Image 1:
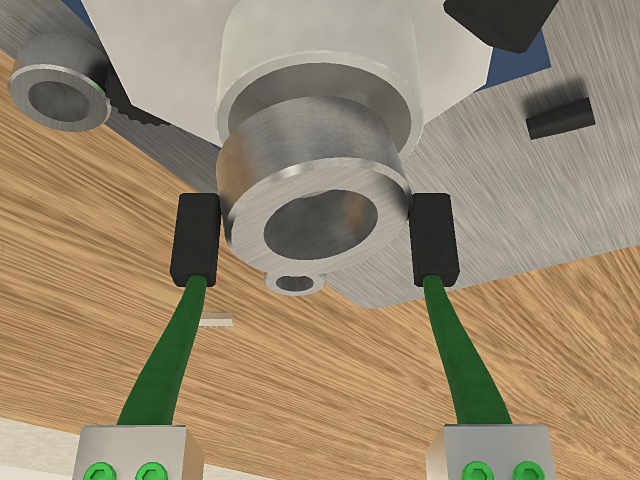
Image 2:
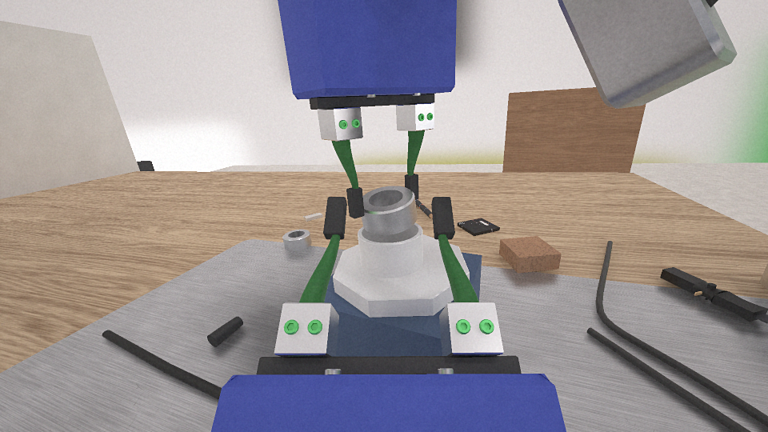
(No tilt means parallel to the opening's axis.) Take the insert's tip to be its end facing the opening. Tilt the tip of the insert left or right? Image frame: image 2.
Left
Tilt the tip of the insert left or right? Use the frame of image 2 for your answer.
Left
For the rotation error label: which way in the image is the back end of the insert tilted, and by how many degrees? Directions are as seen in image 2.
Left, 6.3°
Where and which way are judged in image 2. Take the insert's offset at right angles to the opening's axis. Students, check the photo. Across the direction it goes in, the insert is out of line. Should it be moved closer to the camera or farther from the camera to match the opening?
Closer
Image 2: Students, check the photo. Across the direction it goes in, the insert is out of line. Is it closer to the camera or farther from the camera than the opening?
Farther
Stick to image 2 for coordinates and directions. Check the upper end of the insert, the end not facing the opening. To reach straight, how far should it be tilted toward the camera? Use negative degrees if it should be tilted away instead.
-10.1°
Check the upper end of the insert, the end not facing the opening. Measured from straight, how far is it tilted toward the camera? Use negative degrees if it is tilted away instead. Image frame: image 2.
10.1°
